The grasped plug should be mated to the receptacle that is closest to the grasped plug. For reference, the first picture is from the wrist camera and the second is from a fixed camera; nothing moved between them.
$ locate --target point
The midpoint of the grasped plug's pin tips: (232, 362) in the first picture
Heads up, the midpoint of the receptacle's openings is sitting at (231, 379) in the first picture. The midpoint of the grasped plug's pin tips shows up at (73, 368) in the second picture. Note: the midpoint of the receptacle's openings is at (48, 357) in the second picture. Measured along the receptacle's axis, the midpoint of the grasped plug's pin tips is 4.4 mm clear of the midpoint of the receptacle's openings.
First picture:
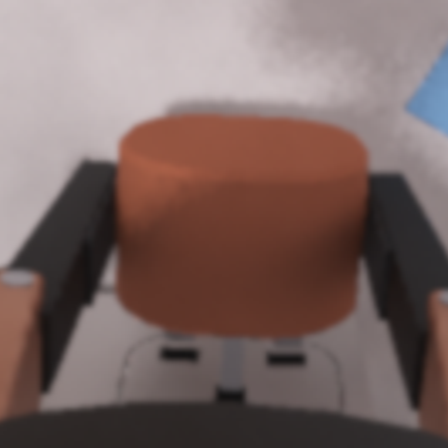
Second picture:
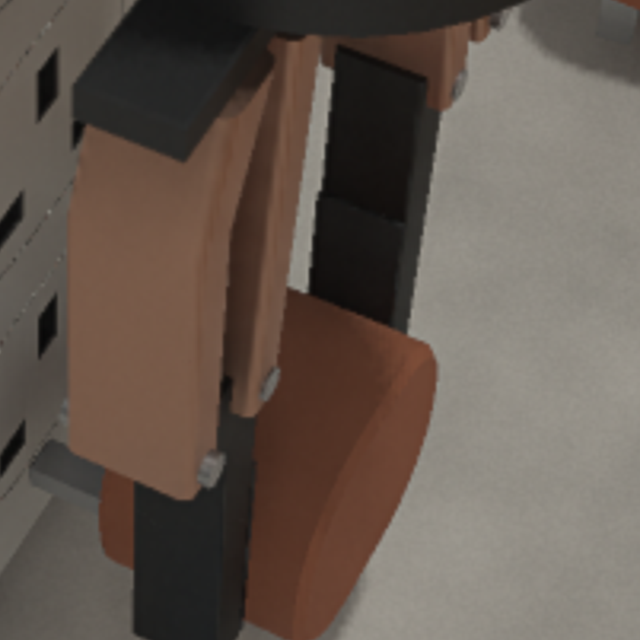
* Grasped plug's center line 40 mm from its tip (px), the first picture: (242, 181)
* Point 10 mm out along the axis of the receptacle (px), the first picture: (233, 338)
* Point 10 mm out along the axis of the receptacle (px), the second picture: (107, 383)
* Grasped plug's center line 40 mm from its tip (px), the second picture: (320, 475)
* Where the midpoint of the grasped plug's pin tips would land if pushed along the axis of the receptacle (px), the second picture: (48, 357)
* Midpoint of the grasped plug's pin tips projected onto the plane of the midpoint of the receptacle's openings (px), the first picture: (231, 380)
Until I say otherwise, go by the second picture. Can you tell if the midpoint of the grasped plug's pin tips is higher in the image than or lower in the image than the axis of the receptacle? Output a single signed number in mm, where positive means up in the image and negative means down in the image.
0.1
